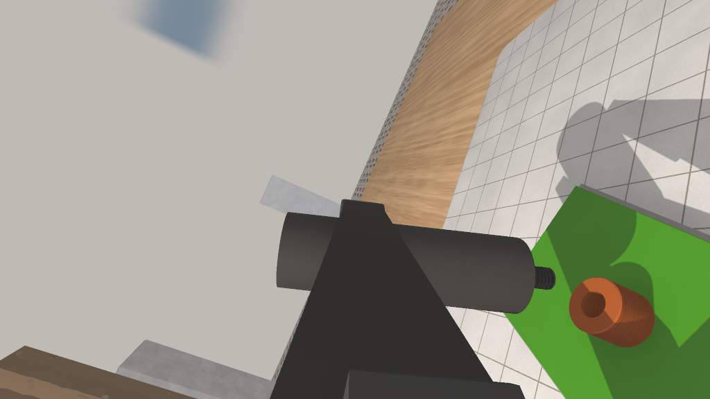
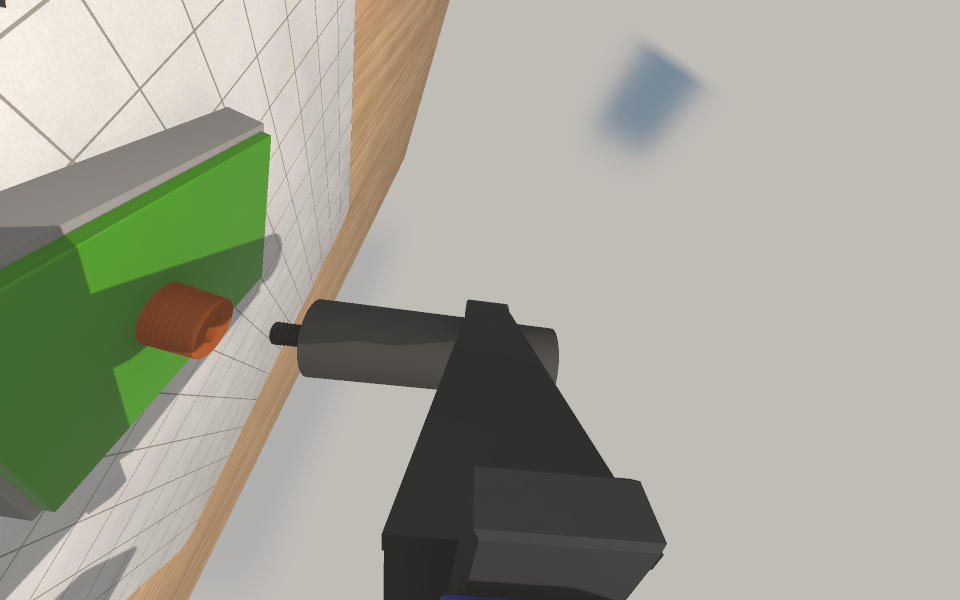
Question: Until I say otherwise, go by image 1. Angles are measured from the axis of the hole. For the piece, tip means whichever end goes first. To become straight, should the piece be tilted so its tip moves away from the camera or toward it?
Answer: It should be tilted so its tip moves away from the camera.

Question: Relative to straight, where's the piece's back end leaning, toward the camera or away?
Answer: It's leaning away from the camera.

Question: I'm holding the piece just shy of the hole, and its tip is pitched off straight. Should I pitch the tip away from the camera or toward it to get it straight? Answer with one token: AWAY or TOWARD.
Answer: AWAY

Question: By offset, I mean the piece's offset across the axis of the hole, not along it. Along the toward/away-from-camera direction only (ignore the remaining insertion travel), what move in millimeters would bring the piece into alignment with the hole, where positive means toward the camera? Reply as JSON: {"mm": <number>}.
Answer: {"mm": 5}

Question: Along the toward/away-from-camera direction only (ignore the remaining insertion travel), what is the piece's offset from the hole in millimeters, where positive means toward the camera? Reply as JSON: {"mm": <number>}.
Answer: {"mm": -5}

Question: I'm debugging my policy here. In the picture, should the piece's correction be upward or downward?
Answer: Downward

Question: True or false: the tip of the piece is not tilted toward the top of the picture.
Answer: False
